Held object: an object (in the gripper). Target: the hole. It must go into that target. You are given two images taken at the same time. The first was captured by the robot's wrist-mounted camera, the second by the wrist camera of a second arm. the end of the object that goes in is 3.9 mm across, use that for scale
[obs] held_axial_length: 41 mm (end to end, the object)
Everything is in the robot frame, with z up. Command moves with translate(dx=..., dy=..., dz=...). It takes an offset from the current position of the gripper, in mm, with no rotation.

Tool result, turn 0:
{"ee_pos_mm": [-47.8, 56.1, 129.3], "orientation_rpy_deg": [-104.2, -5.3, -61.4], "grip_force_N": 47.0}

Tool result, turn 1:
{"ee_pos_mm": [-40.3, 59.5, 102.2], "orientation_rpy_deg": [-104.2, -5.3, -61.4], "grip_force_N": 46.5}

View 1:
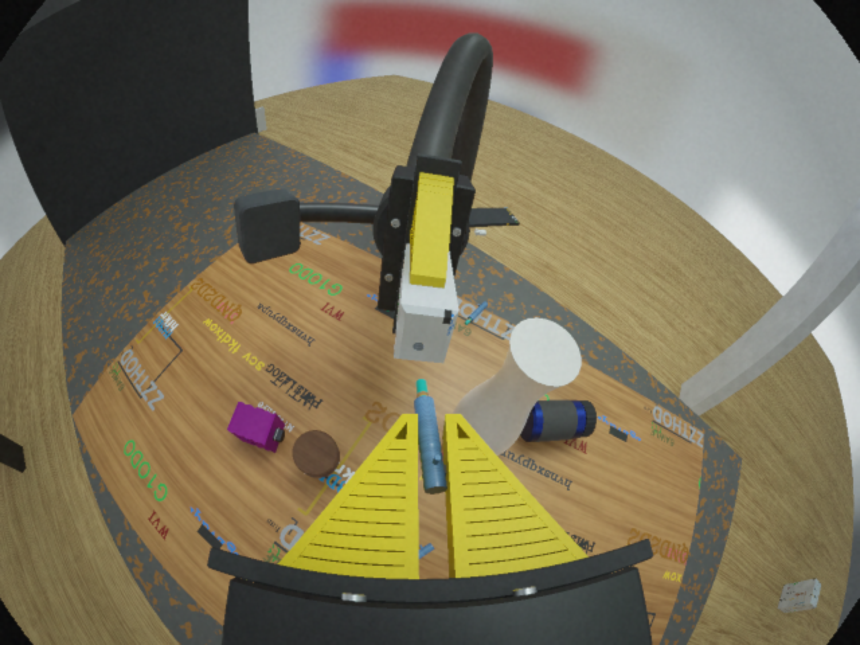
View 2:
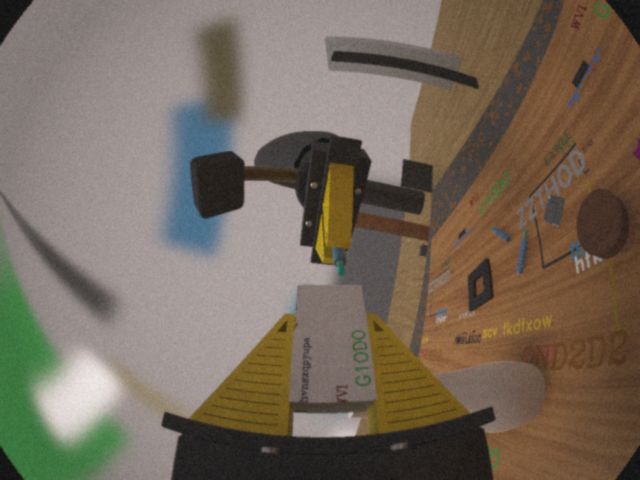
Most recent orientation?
[-104.2, -5.3, -61.4]
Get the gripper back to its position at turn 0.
translate(dx=-7.5, dy=-3.4, dz=27.1)
